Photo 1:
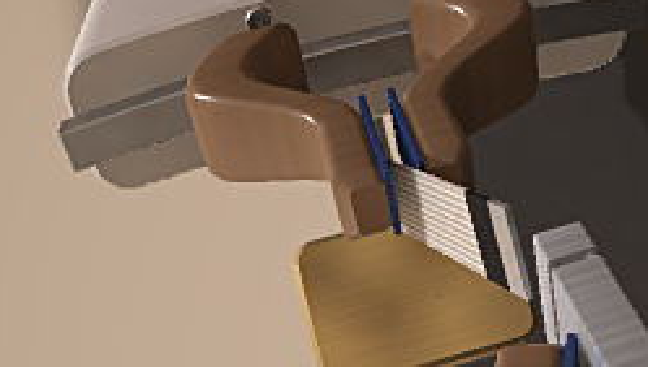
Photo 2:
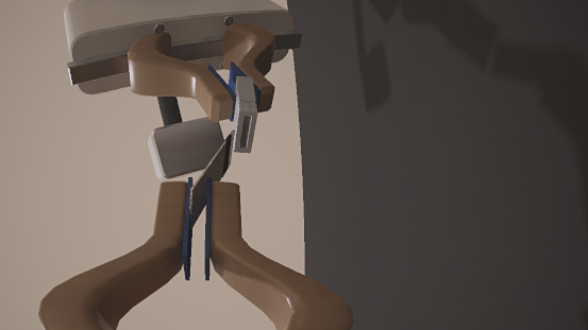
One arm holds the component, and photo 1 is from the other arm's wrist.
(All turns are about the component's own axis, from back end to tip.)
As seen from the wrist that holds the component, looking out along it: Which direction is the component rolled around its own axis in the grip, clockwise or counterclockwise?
clockwise
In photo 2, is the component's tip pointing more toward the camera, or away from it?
away
